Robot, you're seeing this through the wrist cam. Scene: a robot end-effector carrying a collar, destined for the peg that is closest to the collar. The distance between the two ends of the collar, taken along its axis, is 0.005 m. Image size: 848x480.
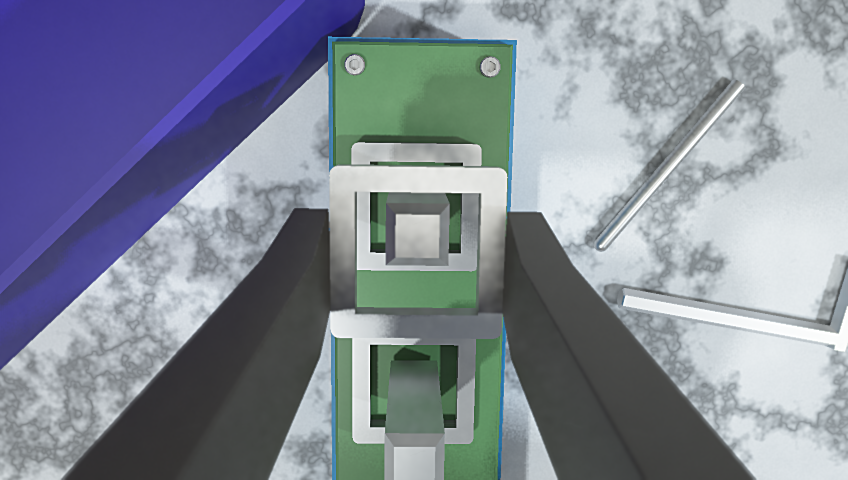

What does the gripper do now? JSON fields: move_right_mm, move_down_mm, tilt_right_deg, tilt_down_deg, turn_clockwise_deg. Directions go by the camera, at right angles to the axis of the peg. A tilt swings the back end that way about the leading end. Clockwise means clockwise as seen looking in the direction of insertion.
{"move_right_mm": 0.1, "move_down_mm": -2.4, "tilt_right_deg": 0, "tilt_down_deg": 0, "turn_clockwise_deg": 0}

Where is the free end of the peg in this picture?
[417, 236]

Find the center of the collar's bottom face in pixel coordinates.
[417, 249]

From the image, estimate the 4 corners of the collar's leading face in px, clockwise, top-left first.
[332, 164], [503, 166], [498, 330], [333, 329]

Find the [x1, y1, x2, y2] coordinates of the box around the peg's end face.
[395, 214, 439, 258]

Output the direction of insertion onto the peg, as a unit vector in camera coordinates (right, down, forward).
[-0.02, -0.18, 0.98]

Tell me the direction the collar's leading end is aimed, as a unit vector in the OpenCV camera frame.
[-0.02, -0.18, 0.98]

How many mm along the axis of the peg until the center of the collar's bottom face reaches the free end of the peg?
Can't tell exactly from nearly end-on: about 0 to 6 mm. A side view would settle it.

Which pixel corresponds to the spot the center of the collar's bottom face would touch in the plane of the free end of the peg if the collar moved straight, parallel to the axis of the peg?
[417, 249]

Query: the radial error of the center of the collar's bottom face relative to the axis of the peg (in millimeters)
2.4 mm
